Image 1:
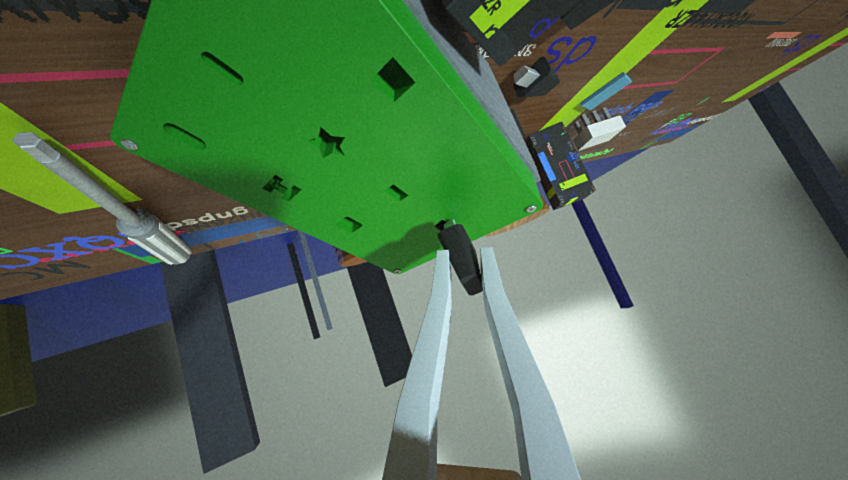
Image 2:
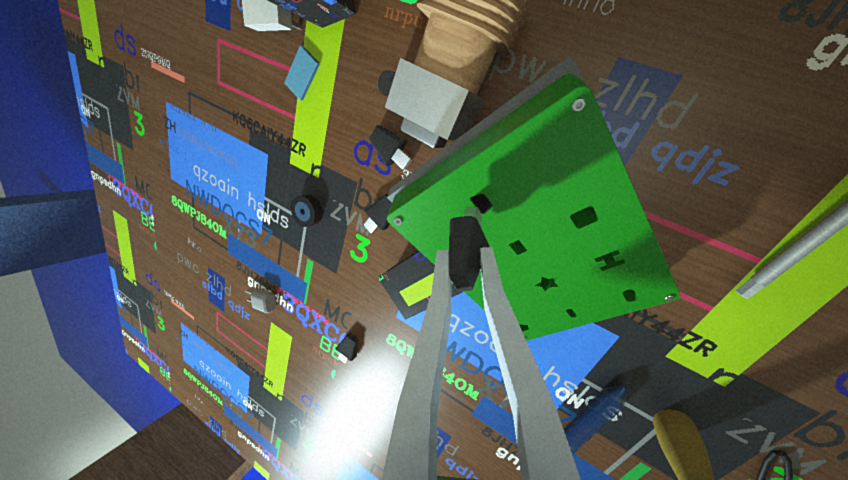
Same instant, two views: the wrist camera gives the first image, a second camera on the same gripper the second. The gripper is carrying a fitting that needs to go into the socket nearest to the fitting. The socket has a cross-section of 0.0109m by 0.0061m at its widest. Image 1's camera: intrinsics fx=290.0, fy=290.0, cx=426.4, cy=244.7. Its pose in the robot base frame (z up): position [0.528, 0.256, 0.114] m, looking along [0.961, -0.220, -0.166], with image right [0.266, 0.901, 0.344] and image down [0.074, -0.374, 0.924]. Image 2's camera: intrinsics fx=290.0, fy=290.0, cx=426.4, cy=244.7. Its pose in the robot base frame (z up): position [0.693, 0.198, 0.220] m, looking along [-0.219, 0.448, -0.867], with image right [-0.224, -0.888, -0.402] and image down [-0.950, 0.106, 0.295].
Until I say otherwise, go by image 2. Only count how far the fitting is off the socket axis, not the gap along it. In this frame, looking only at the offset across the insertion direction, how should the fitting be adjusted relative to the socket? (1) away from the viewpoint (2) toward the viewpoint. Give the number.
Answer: 2
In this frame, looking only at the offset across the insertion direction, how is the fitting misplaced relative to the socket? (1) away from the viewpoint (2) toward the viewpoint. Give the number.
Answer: 1
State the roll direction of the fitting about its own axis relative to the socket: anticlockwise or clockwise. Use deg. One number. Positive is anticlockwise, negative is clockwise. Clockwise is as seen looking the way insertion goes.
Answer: -16.7
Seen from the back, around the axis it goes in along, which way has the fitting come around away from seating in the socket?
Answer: Clockwise
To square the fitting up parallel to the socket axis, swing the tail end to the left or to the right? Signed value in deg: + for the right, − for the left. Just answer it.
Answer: 9.8
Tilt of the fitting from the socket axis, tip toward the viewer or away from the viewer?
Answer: Toward
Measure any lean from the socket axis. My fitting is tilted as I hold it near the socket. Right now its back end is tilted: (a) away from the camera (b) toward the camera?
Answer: a
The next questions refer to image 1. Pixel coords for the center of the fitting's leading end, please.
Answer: [451, 227]
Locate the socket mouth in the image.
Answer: [444, 227]
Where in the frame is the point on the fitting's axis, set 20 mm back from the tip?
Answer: [461, 255]
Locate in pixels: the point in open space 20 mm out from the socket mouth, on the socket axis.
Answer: [447, 260]
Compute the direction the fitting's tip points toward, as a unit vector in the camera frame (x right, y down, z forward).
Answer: [-0.17, -0.67, 0.72]
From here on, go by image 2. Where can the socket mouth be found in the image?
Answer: [482, 203]
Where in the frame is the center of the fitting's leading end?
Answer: [474, 213]
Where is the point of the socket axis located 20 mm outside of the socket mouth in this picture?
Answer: [483, 229]
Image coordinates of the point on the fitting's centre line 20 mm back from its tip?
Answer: [467, 247]
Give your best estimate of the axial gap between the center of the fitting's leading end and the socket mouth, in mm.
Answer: 3.1
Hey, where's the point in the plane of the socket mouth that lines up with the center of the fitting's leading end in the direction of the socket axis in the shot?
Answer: [474, 209]
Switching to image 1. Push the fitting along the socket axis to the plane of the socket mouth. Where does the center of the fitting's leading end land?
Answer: [450, 222]
